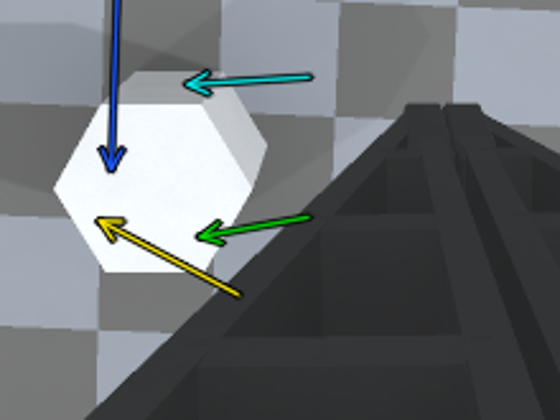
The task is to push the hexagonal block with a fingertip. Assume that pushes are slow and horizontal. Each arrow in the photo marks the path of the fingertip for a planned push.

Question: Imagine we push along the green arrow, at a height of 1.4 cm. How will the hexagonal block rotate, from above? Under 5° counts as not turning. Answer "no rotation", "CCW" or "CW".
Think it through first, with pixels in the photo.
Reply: The push goes from (309, 217) to (200, 236).
In the photo, it goes mostly left.
The center of mass is at (167, 165). Projected to the push's height, it's at (171, 160).
The push's line passes below the center of mass.
Pushing left, below the center of mass, turns it clockwise.
Answer: CW
